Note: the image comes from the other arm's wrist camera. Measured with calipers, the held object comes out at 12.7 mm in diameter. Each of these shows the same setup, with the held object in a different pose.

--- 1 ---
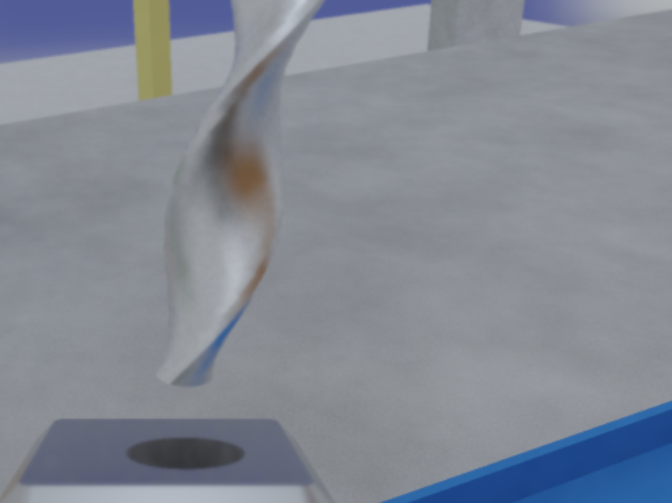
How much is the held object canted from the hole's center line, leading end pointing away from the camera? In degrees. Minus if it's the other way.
+2.8
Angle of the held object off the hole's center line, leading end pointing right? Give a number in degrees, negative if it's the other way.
-13.4
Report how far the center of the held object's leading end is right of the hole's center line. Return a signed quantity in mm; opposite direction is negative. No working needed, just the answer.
0.0
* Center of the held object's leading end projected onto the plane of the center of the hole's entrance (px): (185, 452)
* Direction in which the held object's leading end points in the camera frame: [-0.23, 0.97, 0.04]
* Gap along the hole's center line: 8.4 mm

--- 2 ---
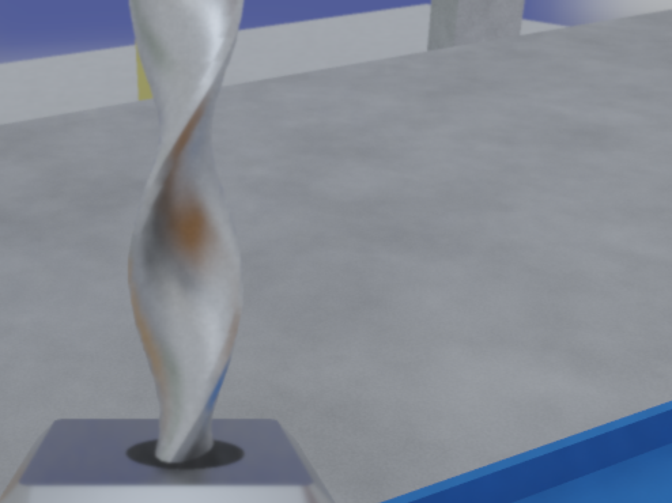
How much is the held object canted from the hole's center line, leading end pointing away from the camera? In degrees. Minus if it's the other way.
0.0
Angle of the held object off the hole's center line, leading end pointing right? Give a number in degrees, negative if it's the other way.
-0.1
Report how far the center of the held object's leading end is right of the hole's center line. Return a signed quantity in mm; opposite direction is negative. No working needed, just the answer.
0.0
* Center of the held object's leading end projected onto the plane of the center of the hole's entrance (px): (185, 452)
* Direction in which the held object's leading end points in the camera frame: [0.00, 1.00, -0.01]
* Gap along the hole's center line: 0.6 mm
